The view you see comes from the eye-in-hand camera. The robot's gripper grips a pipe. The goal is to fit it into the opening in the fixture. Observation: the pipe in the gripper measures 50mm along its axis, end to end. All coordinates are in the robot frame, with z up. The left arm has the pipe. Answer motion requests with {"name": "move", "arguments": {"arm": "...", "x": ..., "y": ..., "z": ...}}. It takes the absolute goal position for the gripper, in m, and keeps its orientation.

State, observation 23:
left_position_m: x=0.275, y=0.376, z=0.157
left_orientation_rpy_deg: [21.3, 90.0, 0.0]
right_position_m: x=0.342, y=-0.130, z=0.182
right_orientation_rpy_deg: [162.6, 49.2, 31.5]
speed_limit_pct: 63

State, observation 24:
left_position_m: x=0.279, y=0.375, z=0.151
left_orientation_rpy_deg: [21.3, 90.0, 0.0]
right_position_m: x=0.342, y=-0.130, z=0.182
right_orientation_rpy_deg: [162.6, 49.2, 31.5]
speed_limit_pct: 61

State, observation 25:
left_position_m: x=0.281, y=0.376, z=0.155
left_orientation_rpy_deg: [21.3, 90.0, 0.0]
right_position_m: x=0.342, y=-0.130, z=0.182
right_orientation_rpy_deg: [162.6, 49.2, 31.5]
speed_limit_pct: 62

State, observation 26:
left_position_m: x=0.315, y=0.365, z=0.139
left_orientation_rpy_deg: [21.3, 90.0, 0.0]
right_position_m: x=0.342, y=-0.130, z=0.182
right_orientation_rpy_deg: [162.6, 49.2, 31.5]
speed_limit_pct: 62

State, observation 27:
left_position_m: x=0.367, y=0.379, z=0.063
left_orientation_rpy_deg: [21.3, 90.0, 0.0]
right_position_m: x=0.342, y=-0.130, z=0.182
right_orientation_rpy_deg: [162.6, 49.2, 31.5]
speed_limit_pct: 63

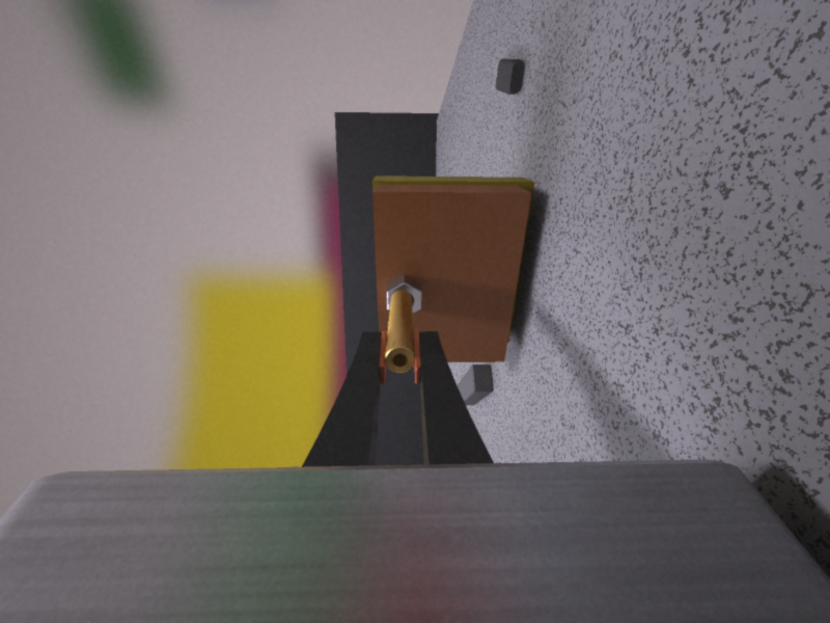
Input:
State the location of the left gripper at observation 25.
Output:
x=0.281, y=0.376, z=0.155

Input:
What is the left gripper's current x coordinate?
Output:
0.367 m
